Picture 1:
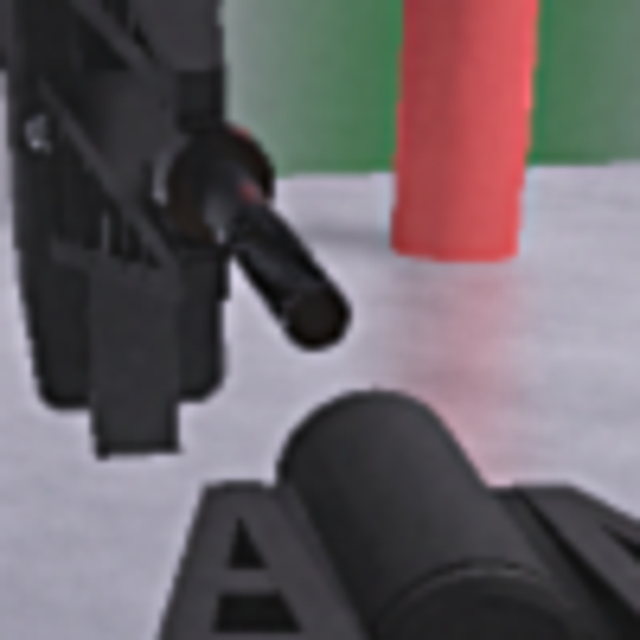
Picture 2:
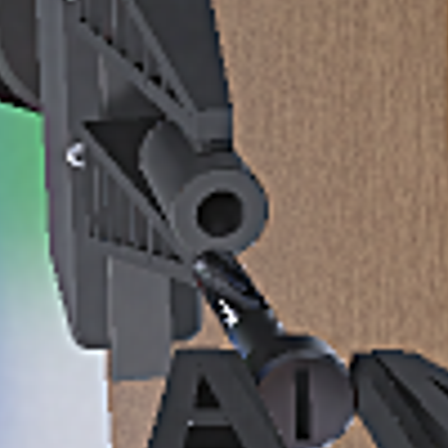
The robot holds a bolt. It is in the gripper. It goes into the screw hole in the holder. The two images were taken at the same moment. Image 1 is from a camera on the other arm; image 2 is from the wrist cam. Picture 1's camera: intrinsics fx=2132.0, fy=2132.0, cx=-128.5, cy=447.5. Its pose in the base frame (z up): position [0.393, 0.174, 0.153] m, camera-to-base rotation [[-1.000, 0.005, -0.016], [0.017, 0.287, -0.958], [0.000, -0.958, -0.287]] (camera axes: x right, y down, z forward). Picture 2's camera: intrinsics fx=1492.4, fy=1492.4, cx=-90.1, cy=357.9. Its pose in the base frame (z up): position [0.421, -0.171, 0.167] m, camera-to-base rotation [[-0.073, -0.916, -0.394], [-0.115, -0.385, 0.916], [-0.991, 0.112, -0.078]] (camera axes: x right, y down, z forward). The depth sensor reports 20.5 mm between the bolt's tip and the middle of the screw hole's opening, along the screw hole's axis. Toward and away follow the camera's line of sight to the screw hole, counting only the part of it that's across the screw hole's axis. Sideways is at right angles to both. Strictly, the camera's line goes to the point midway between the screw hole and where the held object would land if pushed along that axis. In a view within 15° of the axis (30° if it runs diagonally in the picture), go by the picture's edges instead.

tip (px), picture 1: (318, 320)
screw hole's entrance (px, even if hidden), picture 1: (364, 472)
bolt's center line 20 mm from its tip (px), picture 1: (263, 246)
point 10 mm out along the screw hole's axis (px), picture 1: (335, 420)
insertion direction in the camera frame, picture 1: [0.02, 0.39, -0.92]
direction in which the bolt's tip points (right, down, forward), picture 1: [0.06, 0.39, -0.92]
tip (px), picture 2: (215, 269)
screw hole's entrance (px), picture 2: (220, 214)
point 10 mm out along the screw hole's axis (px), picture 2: (234, 236)
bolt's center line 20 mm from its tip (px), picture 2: (248, 321)
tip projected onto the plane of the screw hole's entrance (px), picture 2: (187, 219)
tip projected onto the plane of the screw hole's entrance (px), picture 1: (376, 414)
